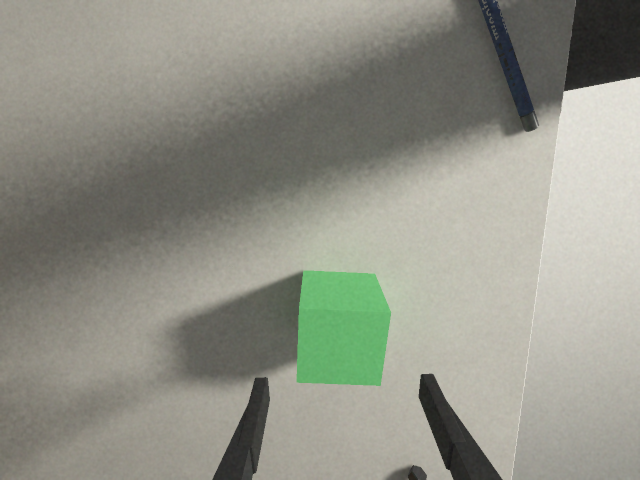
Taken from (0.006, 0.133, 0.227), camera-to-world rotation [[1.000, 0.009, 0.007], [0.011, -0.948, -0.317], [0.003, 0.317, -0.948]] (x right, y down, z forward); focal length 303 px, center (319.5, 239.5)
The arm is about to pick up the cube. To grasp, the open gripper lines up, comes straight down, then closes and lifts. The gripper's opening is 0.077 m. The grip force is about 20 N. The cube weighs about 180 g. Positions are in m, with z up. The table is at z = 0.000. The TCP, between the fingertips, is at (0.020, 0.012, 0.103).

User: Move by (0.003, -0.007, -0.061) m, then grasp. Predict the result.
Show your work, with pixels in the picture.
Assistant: Open fingertips: (287, 329) and (395, 327)
Their height above the table: 0.042 m
Way in: clear.
The fingers overlap it by 0.017 m from their tips.
Width at the pads: 0.059 m
Once gripped, the pads press on it about 5° from head-on.
Weight: about 180 g
Center of mass: (339, 323), 0.004 m horizontally from the middle of where it's gripped
The pads can hold that.
Answer: It's held firmly, and lifts cleanly.
